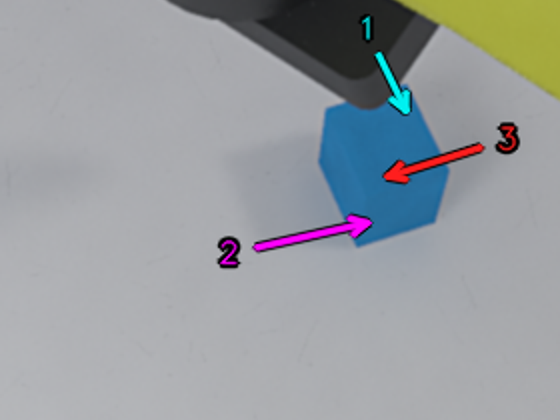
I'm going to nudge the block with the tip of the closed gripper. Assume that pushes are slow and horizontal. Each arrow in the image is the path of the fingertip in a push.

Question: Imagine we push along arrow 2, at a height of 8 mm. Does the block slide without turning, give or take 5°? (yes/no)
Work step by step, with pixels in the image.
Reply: The push goes from [257, 247] to [367, 222].
In the image, it goes mostly right.
The center of mass is at [381, 166]. Projected to the push's height, it's at [378, 183].
The push's line passes below the center of mass.
Pushing right, below the center of mass, turns it counterclockwise.
Answer: no
